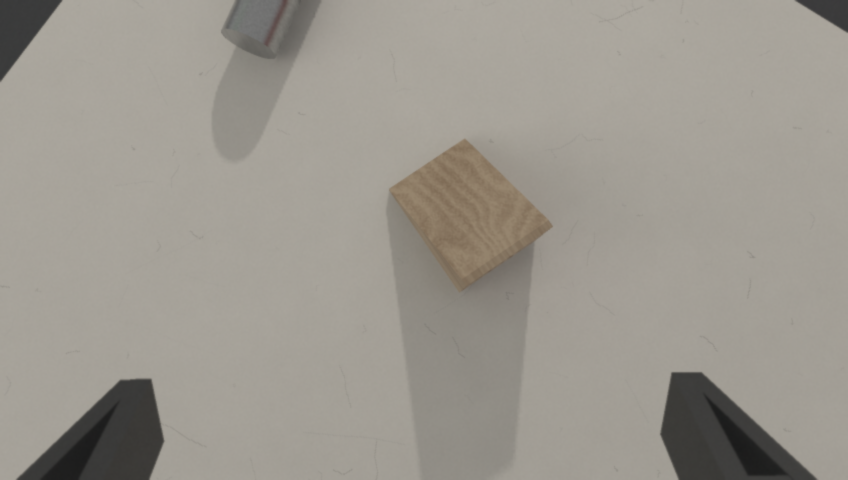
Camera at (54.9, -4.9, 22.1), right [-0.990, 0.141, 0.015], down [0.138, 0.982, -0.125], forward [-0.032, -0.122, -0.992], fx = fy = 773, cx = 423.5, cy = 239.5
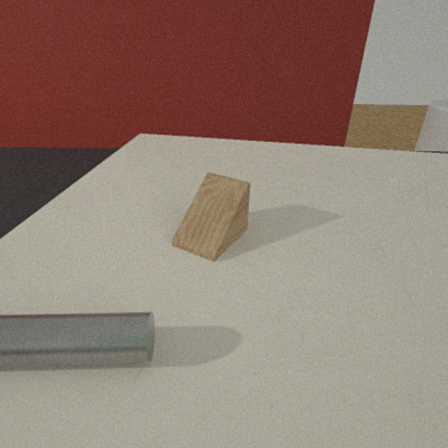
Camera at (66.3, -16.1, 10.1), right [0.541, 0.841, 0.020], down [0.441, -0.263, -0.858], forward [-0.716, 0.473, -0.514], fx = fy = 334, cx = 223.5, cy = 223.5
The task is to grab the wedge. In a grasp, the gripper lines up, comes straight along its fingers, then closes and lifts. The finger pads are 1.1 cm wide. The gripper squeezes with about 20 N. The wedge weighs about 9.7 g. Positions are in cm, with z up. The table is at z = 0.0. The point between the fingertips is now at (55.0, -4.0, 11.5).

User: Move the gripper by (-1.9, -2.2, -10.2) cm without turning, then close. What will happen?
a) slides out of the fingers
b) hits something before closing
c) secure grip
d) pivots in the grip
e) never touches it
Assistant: a

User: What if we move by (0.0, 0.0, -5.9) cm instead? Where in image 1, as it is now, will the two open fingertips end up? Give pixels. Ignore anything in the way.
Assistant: (250, 384) and (574, 380)

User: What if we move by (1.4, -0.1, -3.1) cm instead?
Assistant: (133, 397) and (524, 392)

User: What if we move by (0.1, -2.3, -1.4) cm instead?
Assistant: (169, 254) and (606, 250)

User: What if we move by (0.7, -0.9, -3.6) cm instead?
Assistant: (177, 349) and (553, 345)

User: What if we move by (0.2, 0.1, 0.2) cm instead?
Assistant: (137, 422) and (654, 415)

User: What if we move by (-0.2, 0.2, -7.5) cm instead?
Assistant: (276, 386) and (571, 382)
